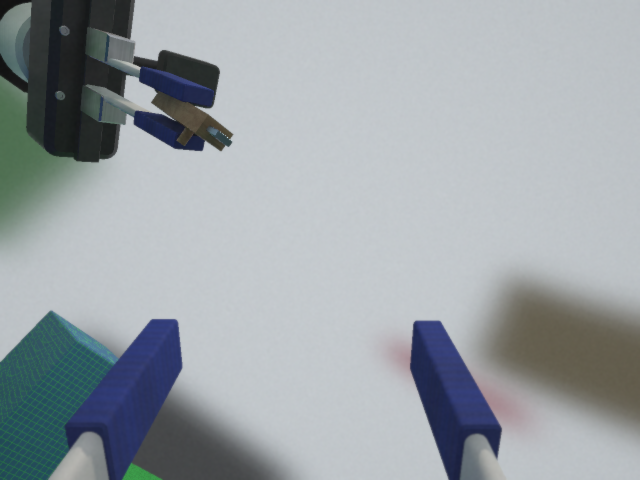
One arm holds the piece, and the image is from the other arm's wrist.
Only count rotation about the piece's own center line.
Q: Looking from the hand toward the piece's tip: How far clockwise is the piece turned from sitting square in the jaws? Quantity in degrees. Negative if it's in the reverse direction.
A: -26.2
